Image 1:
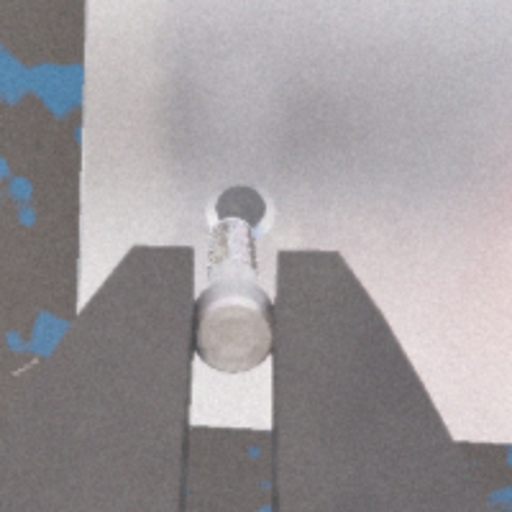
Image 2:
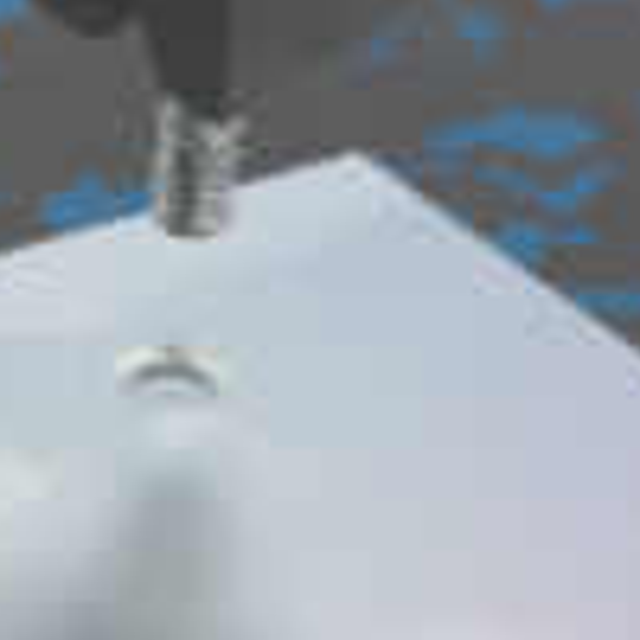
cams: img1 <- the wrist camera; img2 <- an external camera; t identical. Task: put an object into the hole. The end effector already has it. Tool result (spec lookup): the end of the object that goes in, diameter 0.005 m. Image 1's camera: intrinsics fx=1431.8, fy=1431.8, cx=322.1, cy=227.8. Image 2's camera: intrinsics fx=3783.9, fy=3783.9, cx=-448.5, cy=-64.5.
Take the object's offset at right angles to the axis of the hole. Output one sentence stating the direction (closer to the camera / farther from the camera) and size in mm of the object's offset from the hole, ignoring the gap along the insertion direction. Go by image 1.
The object is 1.4 mm closer to the camera.
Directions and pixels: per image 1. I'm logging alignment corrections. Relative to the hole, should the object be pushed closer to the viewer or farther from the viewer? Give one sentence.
It should be pushed farther from the viewer.
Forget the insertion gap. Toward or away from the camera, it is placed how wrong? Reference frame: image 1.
Too much toward the camera
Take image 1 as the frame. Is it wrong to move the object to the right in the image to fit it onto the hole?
No
